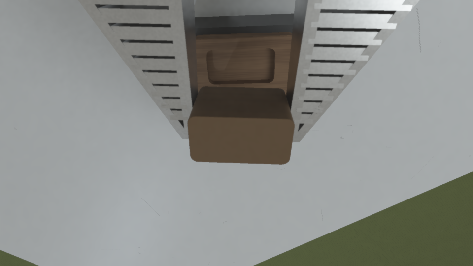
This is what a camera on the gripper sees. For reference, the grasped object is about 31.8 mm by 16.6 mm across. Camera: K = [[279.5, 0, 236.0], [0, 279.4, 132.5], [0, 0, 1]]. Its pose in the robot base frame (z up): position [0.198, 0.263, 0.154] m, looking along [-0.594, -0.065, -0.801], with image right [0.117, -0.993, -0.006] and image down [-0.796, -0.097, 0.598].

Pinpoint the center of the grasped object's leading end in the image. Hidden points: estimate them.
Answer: (241, 107)
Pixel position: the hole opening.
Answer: (241, 67)
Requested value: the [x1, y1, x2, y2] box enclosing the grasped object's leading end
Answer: [198, 85, 286, 127]
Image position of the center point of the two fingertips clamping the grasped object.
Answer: (240, 133)
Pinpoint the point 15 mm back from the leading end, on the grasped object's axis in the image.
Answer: (240, 127)
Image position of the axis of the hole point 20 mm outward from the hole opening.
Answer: (241, 86)
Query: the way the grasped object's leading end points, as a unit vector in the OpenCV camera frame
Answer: [0.03, -0.52, 0.86]
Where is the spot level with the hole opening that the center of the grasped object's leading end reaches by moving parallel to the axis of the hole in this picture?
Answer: (240, 67)
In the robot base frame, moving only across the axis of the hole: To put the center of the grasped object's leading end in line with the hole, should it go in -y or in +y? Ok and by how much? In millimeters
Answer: 0 mm
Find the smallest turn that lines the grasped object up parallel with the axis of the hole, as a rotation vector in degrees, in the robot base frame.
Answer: [2, -5, 0]
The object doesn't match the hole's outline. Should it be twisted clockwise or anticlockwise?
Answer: anticlockwise
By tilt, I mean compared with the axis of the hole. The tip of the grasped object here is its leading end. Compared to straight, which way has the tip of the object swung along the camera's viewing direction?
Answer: Away from the camera
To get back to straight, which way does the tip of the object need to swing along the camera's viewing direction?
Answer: Toward the camera
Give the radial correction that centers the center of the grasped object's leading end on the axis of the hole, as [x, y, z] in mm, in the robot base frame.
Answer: [-0.1, -0.1, 0.0]
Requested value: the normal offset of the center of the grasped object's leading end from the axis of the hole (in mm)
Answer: 0 mm
